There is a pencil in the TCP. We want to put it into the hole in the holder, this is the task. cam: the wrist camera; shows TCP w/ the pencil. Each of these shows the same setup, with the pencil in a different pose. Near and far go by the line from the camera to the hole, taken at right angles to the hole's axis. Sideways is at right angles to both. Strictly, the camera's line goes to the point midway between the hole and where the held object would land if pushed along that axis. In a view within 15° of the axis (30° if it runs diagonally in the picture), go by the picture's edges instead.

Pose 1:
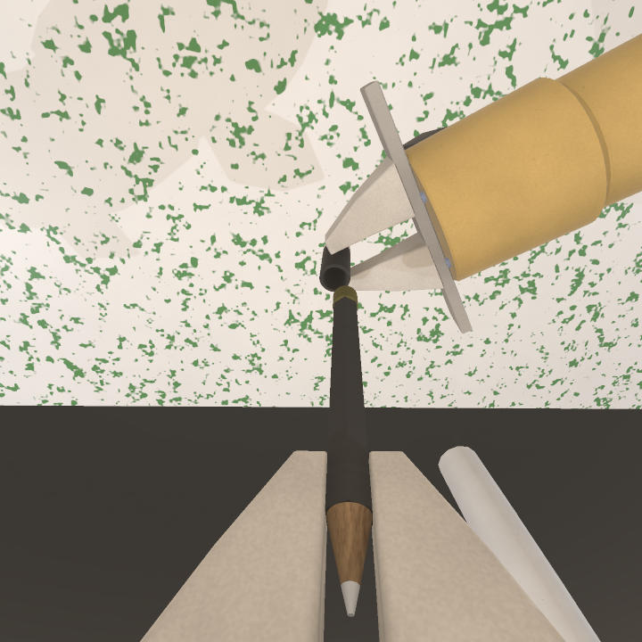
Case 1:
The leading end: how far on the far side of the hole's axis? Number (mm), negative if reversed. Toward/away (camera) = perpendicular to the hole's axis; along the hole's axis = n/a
-1.8
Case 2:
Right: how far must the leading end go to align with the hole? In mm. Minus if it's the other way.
-5.2
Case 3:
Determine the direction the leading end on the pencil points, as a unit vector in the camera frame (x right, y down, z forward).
[0.05, -0.47, 0.88]

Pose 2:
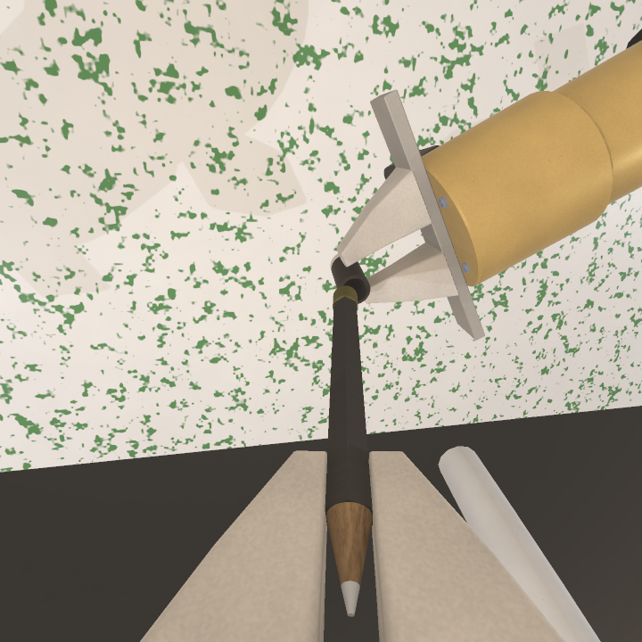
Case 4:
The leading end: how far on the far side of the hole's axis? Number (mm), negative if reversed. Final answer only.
-4.1
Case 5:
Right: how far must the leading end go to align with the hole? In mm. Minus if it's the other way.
4.9
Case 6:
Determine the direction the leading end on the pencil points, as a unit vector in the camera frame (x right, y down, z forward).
[0.05, -0.47, 0.88]

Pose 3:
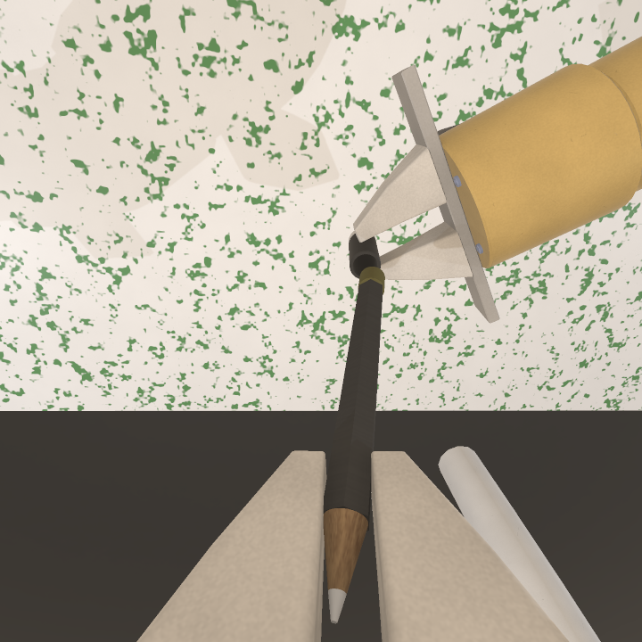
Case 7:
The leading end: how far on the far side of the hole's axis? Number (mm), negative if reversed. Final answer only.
-4.6
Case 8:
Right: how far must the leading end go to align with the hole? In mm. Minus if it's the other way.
-2.5
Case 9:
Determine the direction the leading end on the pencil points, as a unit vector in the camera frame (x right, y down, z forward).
[0.16, -0.56, 0.81]

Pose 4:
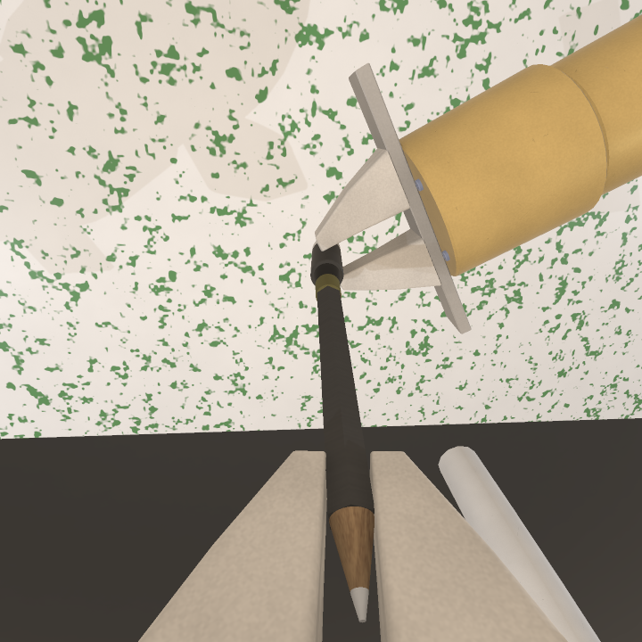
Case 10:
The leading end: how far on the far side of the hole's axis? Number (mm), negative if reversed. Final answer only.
0.0
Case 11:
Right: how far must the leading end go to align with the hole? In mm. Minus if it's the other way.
0.0
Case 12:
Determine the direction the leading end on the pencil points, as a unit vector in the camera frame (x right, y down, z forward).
[-0.03, -0.53, 0.85]

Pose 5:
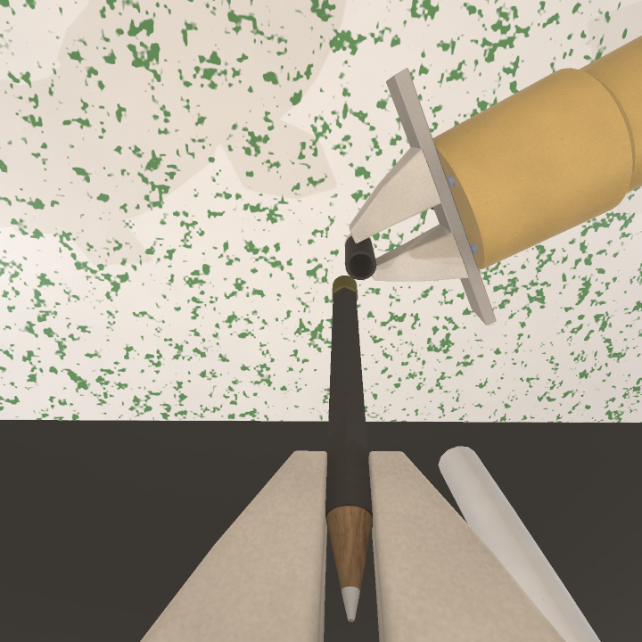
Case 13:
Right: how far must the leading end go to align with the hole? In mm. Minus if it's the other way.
8.0
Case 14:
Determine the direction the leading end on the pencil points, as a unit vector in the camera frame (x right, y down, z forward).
[0.04, -0.52, 0.85]

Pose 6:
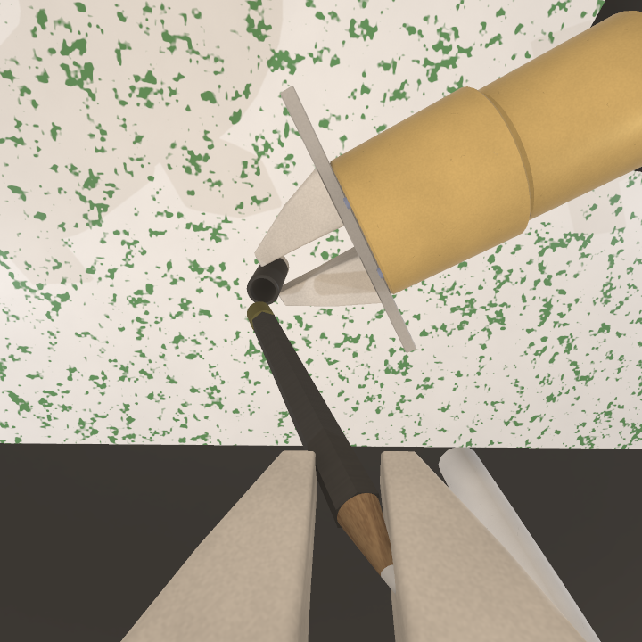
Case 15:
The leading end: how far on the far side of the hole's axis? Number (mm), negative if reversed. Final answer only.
4.4
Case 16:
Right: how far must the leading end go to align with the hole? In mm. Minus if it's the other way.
-2.5
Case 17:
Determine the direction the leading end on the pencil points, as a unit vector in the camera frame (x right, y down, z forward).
[-0.33, -0.39, 0.86]

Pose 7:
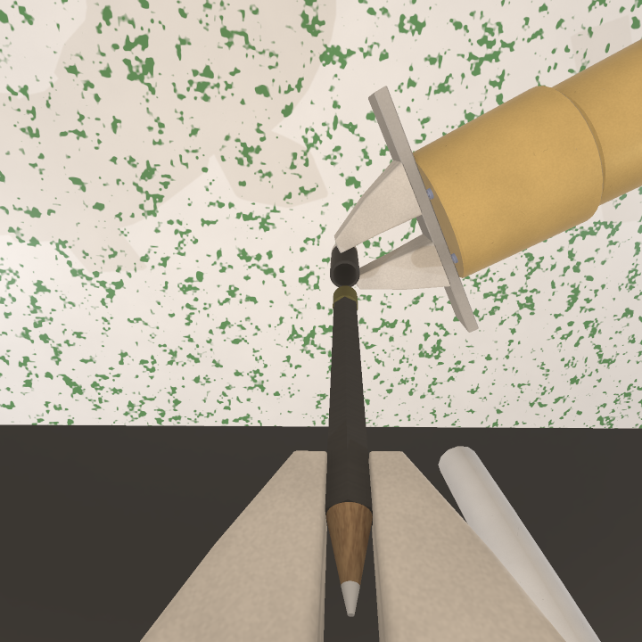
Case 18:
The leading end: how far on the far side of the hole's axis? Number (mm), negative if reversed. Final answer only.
0.0
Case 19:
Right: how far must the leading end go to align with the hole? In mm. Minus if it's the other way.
0.0
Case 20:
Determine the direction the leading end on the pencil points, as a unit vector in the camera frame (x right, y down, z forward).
[0.05, -0.47, 0.88]

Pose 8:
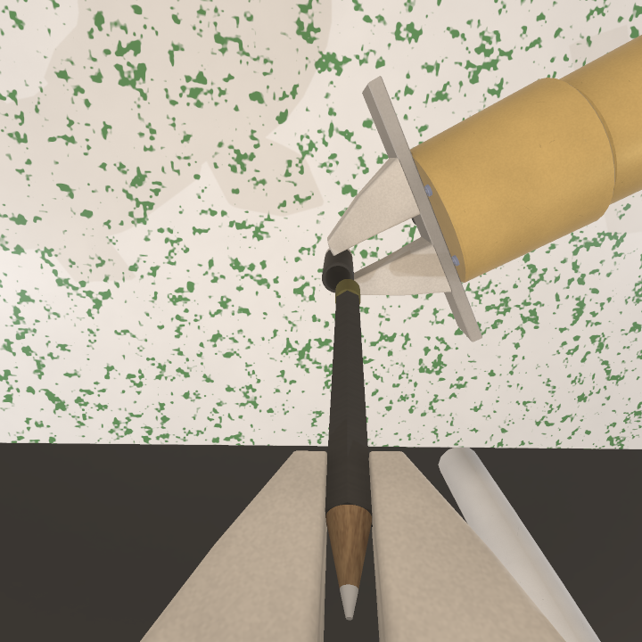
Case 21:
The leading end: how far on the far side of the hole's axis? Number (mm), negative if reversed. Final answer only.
0.8
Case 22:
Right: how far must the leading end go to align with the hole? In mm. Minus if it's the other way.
-4.5
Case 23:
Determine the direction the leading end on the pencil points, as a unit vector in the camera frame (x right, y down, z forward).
[0.06, -0.50, 0.86]
